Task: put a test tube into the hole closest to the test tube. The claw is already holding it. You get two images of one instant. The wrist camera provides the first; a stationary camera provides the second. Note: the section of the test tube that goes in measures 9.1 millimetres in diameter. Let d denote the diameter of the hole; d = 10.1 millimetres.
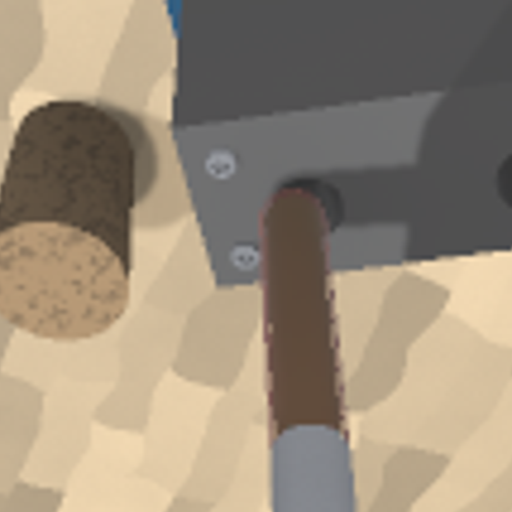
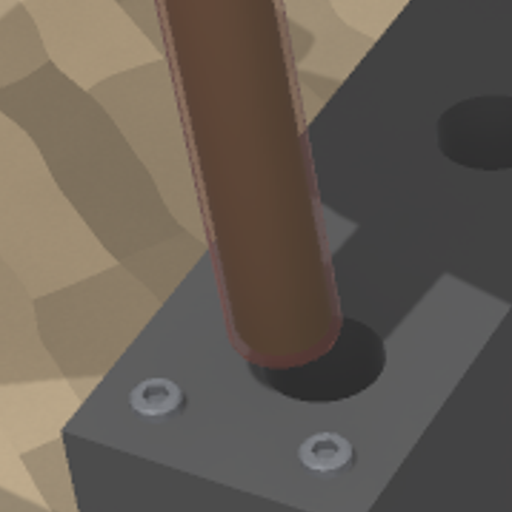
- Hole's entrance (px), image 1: [308, 209]
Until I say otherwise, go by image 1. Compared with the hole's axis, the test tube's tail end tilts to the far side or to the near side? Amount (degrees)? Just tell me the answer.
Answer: Near side, 6.6°
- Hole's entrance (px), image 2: [323, 358]
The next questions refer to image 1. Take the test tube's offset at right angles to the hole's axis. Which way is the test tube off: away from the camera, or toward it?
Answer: toward
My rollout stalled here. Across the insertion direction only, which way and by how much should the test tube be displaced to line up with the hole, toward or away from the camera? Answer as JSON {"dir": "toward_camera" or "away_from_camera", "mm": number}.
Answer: {"dir": "away_from_camera", "mm": 1.5}
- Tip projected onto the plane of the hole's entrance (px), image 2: [291, 367]
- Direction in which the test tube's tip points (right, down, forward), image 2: [0.04, 0.73, 0.69]
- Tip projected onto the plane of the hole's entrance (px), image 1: [292, 200]
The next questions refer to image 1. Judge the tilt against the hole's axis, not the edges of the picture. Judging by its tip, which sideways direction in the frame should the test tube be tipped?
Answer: Right
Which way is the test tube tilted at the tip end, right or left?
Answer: Left
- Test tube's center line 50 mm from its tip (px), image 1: [310, 455]
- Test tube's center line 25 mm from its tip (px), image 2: [233, 69]
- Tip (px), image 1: [292, 216]
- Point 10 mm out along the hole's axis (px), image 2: [311, 266]
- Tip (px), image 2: [287, 336]
